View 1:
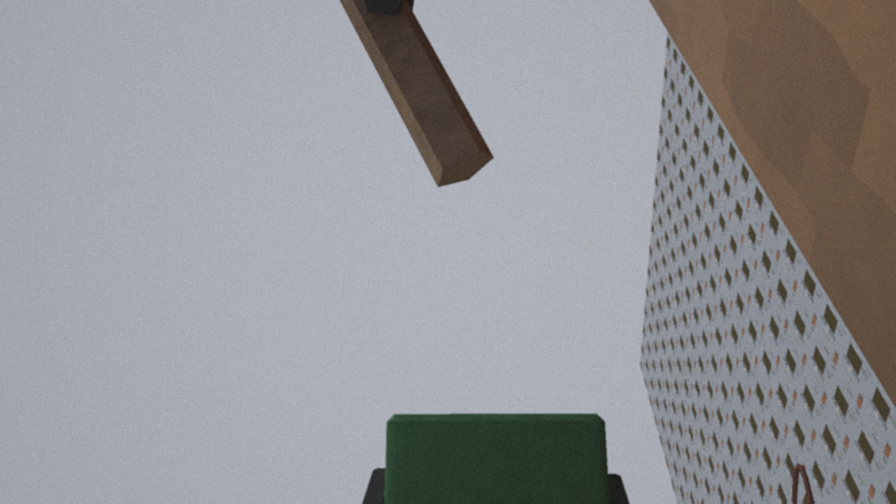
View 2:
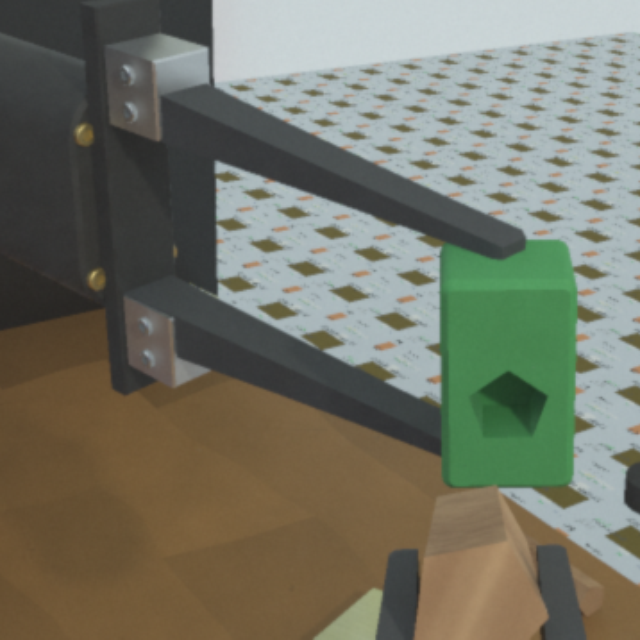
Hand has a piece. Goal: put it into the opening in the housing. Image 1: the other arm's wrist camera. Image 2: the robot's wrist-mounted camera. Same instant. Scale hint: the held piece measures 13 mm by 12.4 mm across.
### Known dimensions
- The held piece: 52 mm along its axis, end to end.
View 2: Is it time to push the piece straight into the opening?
No. Swing the piece's back end 26.3 degrees away from the camera, pivoting on its tip. Twist it 25.5 degrees counterclockwise, as seen from its back end. Shift the piece 6 mm right and 9 mm away from the camera. Then guide it straight in.
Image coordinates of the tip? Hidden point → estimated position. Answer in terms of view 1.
(464, 169)
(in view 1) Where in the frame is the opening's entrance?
(511, 418)
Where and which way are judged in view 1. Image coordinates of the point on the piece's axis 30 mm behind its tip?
(401, 51)
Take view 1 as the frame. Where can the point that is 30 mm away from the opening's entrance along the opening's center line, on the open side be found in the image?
(507, 266)
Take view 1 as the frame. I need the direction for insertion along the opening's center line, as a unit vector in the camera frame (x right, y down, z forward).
[0.00, 0.96, -0.29]
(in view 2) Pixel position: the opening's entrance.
(508, 407)
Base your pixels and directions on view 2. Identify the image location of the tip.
(474, 532)
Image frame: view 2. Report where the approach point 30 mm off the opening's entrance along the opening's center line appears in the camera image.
(516, 508)
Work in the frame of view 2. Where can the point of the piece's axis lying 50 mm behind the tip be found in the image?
(476, 605)
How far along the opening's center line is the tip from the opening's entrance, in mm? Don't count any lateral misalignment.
49 mm
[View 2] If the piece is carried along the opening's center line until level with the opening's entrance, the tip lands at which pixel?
(469, 362)
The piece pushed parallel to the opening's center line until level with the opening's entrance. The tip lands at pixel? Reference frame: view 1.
(466, 415)
